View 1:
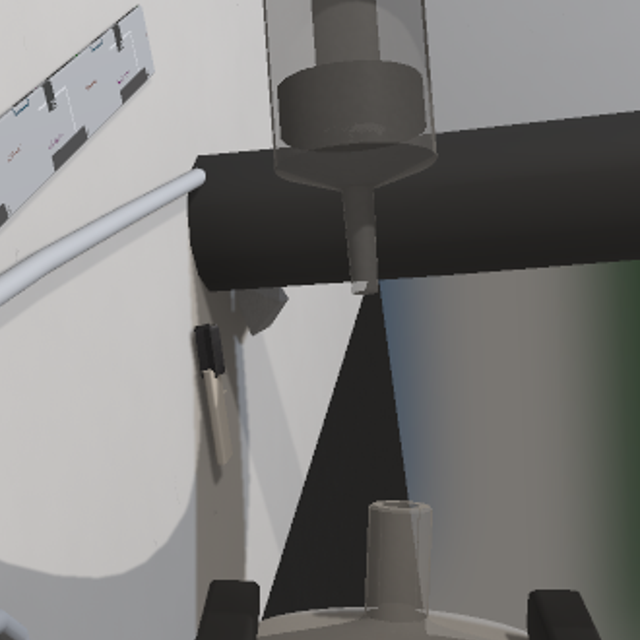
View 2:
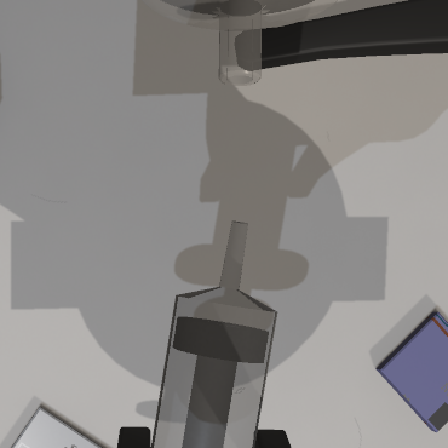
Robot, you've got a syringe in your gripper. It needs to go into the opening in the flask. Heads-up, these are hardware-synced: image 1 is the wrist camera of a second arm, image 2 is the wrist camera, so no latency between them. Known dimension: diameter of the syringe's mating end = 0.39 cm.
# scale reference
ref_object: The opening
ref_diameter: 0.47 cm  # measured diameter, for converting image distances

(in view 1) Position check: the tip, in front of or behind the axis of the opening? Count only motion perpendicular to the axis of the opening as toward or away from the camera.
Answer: in front
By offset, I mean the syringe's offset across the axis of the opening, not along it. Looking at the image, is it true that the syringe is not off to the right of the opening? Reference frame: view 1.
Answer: Yes
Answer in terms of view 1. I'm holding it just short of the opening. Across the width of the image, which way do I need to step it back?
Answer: To the right.
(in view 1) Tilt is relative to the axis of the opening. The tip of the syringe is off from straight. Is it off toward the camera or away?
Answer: toward
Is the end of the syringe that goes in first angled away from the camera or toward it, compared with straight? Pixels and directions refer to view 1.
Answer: toward
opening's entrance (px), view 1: x=400, y=505
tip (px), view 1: x=365, y=292
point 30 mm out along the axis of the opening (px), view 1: x=410, y=261
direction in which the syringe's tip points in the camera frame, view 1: [0.07, 0.99, -0.07]
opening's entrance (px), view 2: x=239, y=79
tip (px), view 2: x=240, y=222
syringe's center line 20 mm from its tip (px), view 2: x=223, y=324
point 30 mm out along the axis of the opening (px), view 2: x=237, y=238
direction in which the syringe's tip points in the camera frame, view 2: [0.16, -0.98, -0.07]
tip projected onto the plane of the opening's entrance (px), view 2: x=242, y=89
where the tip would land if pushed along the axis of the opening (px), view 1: x=357, y=504
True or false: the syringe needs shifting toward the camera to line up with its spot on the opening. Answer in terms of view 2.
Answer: True
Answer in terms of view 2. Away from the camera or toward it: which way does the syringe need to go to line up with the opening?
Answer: toward
